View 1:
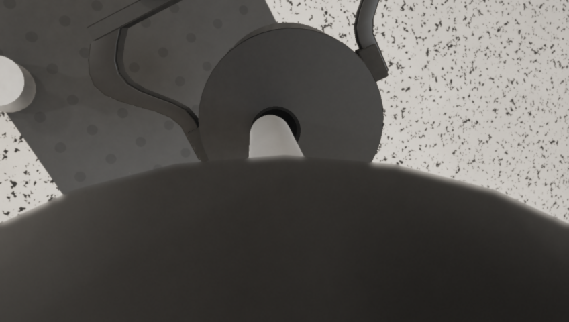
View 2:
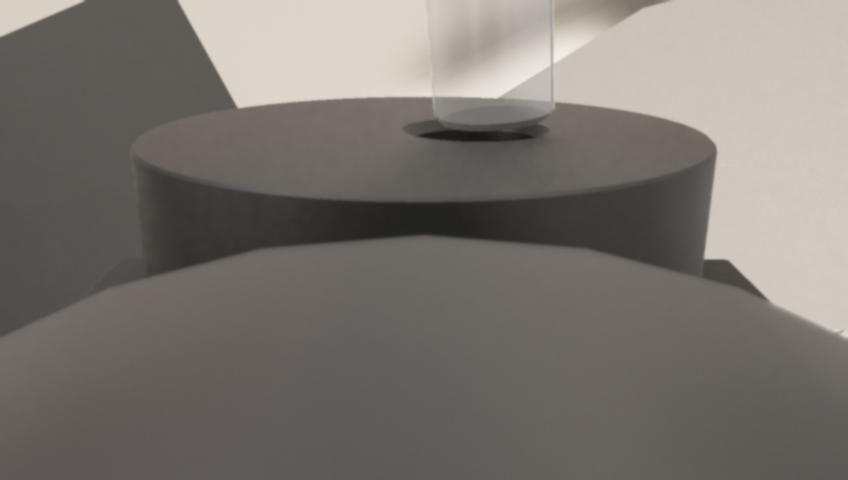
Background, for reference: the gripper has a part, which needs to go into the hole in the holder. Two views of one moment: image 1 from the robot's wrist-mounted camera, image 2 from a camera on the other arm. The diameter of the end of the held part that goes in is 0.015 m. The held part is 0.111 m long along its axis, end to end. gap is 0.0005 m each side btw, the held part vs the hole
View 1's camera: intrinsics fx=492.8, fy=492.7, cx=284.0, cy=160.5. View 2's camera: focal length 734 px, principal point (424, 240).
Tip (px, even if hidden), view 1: (270, 134)
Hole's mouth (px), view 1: (275, 130)
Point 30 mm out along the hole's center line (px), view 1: (276, 154)
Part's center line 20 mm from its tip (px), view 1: (272, 143)
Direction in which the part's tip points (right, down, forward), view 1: [-0.06, -0.20, 0.98]
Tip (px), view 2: (494, 117)
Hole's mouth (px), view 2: (475, 128)
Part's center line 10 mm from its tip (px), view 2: (490, 35)
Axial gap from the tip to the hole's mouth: 1.4 mm
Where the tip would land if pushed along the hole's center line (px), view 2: (493, 128)
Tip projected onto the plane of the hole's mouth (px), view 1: (270, 133)

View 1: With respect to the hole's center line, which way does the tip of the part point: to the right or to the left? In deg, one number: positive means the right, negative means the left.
-2

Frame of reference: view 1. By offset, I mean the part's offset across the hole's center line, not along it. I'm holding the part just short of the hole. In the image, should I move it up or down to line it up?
up

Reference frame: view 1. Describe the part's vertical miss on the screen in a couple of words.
Too far down

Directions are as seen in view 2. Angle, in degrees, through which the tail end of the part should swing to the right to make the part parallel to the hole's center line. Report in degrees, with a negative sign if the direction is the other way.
4

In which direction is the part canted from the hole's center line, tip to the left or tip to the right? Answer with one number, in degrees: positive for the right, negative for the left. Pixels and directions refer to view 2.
4
